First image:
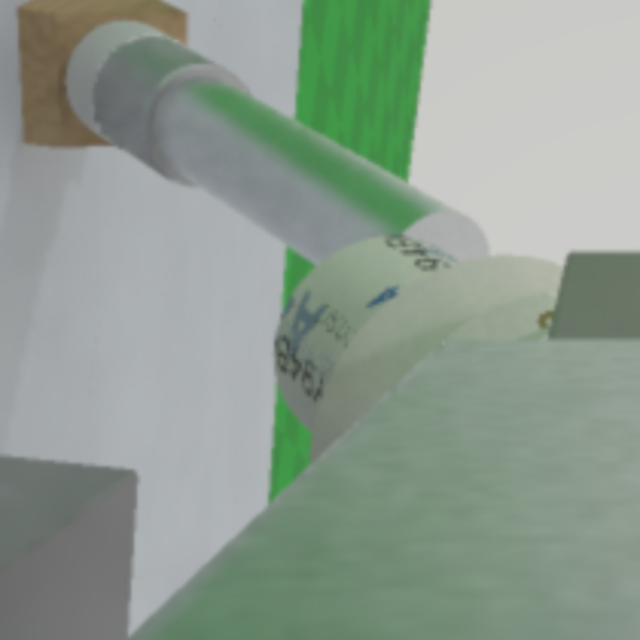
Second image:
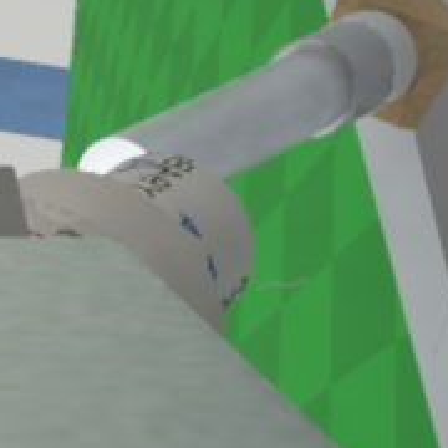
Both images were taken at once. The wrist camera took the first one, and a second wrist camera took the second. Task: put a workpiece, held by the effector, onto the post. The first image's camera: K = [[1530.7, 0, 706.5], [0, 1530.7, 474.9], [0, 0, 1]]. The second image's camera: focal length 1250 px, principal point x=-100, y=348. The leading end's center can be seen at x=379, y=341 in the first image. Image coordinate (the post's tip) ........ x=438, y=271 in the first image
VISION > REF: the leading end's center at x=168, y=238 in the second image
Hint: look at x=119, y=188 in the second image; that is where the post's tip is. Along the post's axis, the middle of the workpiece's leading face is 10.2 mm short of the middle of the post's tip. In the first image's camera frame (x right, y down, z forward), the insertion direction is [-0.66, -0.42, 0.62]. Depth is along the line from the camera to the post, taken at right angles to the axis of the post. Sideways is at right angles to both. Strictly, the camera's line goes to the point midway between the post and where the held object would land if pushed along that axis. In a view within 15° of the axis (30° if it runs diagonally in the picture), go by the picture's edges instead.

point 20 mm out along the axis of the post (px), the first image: x=541, y=334
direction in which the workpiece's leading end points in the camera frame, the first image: [-0.58, -0.43, 0.69]
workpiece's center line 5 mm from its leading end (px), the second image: x=151, y=253
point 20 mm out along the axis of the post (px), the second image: x=36, y=230
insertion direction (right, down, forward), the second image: [0.66, -0.37, 0.66]
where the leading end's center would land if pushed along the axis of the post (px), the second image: x=207, y=215
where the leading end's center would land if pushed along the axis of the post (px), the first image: x=330, y=307
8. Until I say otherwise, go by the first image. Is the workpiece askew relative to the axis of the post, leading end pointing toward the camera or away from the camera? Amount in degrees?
5° away
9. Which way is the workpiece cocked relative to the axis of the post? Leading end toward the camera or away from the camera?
away
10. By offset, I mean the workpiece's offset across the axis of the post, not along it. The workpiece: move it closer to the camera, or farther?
Farther
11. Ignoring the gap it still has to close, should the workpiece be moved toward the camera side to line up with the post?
No
